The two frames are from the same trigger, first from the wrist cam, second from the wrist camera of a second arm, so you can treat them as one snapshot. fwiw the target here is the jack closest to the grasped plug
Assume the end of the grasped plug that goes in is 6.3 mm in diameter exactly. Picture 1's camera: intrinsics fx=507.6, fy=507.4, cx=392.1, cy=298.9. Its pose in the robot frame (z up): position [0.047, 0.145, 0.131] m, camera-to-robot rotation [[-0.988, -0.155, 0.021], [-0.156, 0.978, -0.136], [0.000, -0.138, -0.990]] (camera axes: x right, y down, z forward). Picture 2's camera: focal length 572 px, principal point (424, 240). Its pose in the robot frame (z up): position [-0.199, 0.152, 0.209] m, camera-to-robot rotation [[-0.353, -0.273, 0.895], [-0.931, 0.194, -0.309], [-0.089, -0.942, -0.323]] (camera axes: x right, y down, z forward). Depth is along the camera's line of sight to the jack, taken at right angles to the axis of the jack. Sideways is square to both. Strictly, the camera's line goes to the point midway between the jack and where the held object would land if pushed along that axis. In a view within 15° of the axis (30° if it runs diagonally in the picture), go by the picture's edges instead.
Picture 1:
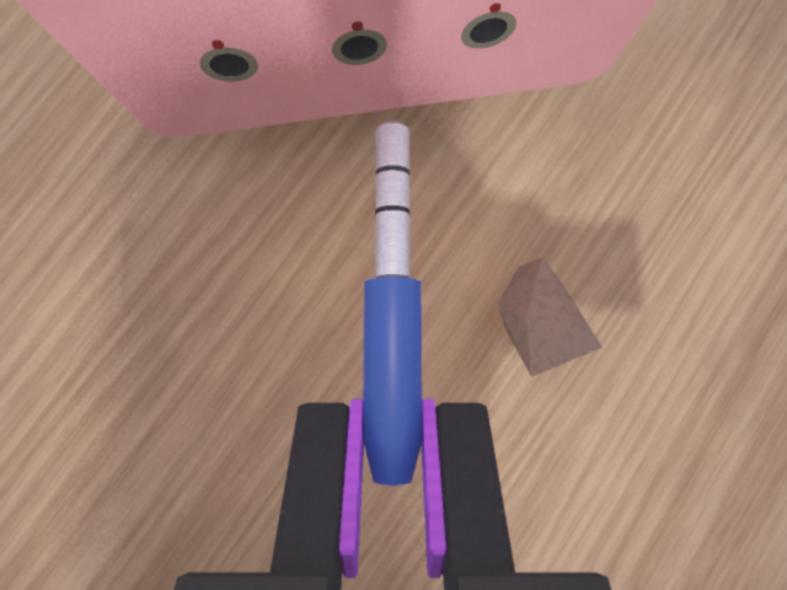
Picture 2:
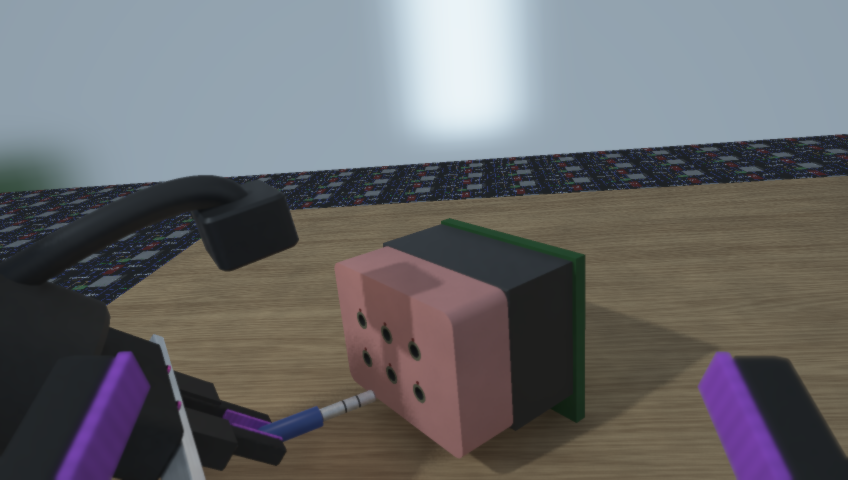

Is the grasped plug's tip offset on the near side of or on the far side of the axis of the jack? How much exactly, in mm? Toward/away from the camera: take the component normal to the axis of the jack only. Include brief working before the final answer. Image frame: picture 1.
Picture 1: leading end at (392, 126), jack at (359, 48)
Picture 2: leading end at (374, 395), jack at (391, 375)
Let g be the gap along the axis, d the offset away from picture 1's camera, and s the offset to the right in picture 1
s ≈ 3.9 mm
In picture 1 it looks 14.0 mm out along the axis: 0.83 g + 0.56 d - 0.01 s = 14.0
In picture 2 it looks 5.3 mm across the axis (down is positive): 0.84 d + 0.54 s = 5.3
Solving: g = 14.3 mm, d = 3.8 mm
Answer: 3.8 mm to the far side
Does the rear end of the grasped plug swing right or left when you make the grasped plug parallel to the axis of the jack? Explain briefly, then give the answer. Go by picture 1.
Leading end at (392, 126)
50 mm back along its center line: (392, 395)
If it were straight, that would be at (433, 391)
The difference has a component of 40.7 px left
At about 5.7 px/mm, that's 40.7 / 5.7 = 7.1 mm
Its rear end leans asin(7.1 / 50) = 8° that way, so its leading end points right
Answer: Right
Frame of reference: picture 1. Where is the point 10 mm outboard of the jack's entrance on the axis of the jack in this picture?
(366, 97)
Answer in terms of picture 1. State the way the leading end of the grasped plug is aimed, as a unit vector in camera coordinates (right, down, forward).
[0.00, -0.99, 0.14]
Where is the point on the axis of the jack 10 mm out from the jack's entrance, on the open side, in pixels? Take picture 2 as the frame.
(376, 382)
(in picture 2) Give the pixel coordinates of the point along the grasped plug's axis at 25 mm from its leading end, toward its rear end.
(328, 412)
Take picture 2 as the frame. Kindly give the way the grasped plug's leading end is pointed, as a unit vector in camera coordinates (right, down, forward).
[0.87, -0.23, 0.45]
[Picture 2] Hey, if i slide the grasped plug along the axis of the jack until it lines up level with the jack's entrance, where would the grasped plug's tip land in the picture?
(396, 383)
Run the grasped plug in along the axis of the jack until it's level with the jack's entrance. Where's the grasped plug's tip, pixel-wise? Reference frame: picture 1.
(381, 56)
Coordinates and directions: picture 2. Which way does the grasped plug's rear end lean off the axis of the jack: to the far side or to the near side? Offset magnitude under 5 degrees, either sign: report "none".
Far side
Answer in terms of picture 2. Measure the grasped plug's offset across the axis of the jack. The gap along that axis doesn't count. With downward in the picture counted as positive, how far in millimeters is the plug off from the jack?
+5.3 mm
